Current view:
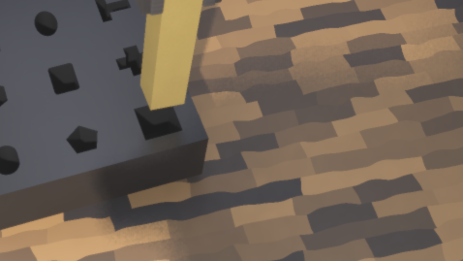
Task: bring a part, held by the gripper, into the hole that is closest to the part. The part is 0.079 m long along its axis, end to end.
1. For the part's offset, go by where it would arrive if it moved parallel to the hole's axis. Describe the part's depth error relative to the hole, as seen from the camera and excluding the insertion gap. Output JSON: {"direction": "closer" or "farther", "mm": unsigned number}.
{"direction": "farther", "mm": 6.4}
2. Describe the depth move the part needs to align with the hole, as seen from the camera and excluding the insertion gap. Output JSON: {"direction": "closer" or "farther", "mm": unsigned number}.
{"direction": "closer", "mm": 6.4}
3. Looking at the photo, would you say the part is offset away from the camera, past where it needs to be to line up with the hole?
Yes
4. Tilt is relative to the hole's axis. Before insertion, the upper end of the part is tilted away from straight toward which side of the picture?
Right
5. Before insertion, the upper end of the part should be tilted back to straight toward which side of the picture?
Left
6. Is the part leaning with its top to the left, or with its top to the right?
Top to the right
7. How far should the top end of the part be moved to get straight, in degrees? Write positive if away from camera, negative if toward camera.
-7.6°
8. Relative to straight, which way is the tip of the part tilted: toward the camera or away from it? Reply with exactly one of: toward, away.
toward
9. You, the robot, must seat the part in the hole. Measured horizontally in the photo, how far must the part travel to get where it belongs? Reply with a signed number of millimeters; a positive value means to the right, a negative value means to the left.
-1.2 mm
